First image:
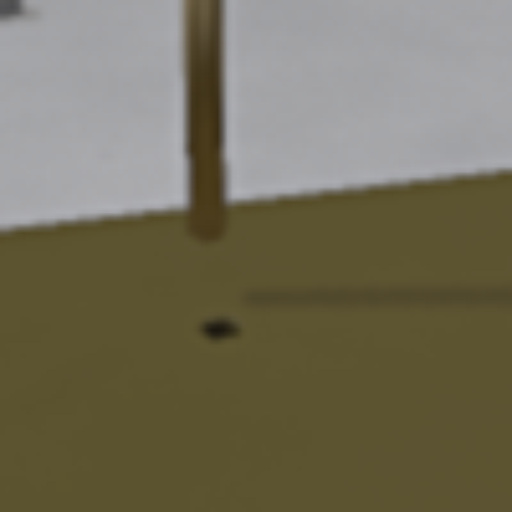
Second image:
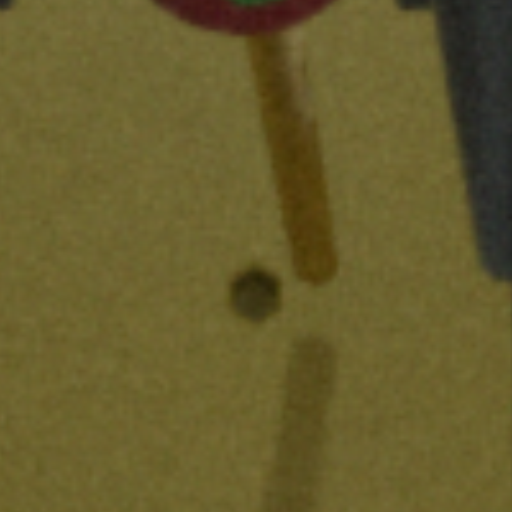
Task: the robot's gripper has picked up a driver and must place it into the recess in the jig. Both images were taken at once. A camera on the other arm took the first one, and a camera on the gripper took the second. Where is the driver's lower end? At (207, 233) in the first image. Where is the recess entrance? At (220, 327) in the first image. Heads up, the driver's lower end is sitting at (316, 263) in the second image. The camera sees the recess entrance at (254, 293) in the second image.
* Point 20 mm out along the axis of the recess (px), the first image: (220, 132)
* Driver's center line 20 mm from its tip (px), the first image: (203, 45)
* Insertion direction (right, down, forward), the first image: [0.02, 0.86, 0.51]
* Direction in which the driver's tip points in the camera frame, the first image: [0.04, 0.81, 0.58]
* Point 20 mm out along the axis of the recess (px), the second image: (258, 218)
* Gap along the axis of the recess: 7 mm
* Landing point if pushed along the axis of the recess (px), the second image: (313, 290)
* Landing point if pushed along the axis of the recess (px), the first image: (207, 302)
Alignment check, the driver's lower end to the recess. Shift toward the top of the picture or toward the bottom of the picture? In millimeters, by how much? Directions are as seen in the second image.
0 mm
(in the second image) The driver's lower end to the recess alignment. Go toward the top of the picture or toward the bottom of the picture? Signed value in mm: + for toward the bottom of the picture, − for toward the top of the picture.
0
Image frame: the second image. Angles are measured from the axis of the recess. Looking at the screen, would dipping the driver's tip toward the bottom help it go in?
No
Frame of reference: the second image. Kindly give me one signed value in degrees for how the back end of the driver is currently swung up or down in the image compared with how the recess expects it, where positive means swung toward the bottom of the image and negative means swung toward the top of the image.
-2°
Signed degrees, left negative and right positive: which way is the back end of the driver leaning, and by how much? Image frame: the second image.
-5°
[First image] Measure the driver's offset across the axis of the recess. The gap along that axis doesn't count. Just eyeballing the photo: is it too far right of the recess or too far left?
It's too far left.
